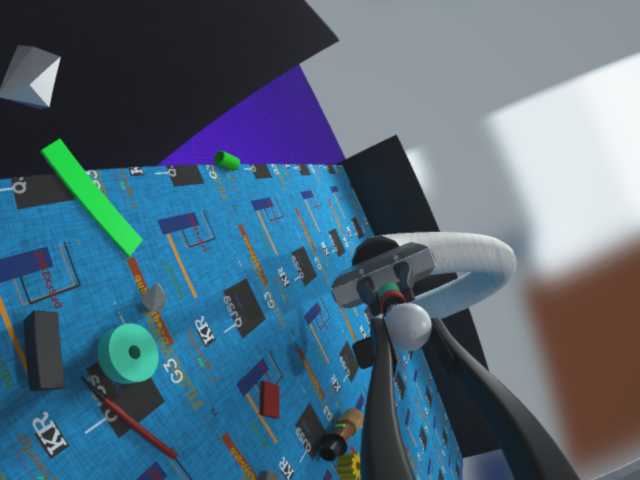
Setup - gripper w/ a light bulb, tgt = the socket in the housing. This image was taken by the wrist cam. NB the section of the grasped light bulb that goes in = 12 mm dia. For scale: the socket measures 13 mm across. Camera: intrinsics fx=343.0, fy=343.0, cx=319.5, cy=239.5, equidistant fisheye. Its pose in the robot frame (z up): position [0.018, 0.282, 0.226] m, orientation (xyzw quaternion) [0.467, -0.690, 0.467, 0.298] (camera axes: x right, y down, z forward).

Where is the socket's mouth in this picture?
(393,307)

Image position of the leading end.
(396,314)

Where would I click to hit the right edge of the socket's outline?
(405,307)

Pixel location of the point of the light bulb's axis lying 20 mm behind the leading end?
(404,324)

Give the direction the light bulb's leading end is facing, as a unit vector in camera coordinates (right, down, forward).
[0.02, -0.03, 1.00]

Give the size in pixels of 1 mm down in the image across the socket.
1.7

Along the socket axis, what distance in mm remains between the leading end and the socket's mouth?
Can't tell exactly from nearly end-on: roughly 4 to 24 mm. A side view would settle it.

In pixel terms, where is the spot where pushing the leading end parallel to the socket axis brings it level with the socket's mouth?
(394,309)

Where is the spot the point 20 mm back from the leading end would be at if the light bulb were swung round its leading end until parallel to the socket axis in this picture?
(399,324)

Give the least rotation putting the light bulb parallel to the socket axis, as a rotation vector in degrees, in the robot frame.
[-6, 1, -2]

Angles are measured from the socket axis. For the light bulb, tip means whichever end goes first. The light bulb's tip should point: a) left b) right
b

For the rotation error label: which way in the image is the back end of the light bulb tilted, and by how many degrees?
Right, 7°

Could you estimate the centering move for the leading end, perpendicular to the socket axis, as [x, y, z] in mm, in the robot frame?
[1.5, 0.0, 0.0]

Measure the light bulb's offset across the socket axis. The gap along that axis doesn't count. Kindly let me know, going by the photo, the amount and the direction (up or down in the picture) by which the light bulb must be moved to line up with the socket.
Up, 1.4 mm
